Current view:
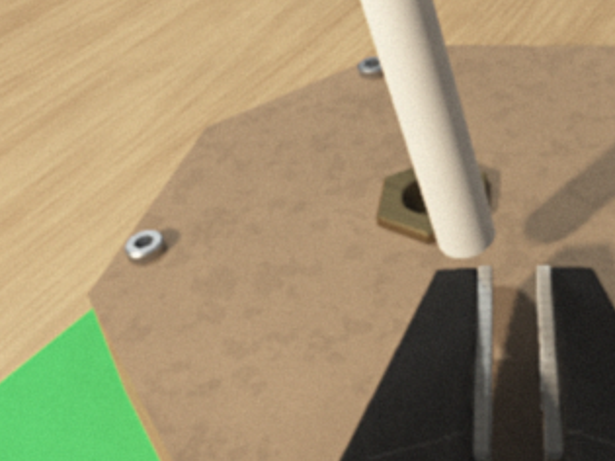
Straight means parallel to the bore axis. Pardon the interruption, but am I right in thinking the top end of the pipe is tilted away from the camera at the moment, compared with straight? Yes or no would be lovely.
No
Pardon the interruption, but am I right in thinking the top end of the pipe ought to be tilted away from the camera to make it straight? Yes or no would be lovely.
Yes
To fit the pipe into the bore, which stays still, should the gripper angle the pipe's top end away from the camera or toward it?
Angle the top end 4 degrees away from the camera.
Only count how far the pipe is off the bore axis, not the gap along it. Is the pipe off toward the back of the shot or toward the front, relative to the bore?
Toward the front
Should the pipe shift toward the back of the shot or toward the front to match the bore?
Toward the back
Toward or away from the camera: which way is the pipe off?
Toward the camera
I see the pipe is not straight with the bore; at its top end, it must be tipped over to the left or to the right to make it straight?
It must be tipped to the right.
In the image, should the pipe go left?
Yes
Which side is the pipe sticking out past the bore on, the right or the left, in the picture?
right
